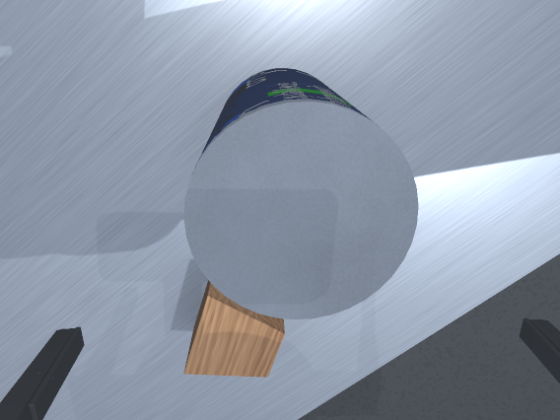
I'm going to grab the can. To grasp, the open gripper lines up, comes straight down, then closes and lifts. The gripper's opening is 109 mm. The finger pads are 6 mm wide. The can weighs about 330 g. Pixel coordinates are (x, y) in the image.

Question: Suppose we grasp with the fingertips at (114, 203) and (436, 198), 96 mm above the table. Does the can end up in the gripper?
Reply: Yes
